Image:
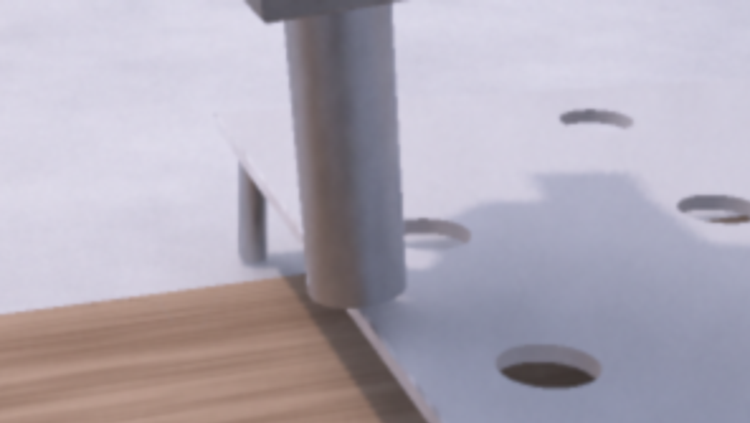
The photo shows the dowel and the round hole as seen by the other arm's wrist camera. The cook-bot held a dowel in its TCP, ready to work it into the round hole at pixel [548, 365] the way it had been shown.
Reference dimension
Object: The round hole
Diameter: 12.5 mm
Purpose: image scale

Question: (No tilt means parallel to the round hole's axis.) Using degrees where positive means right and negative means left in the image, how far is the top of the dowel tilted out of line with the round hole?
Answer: -5°
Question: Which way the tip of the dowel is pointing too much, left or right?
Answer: It points too much to the right.
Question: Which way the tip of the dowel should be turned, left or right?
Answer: It should be turned to the left.
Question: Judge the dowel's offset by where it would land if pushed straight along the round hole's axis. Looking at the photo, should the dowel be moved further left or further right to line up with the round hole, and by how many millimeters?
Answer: Further right, 23.5 mm
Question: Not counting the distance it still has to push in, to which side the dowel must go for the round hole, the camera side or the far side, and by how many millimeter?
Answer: To the camera side, 12.4 mm.
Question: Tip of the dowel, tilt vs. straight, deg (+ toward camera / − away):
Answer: -3°
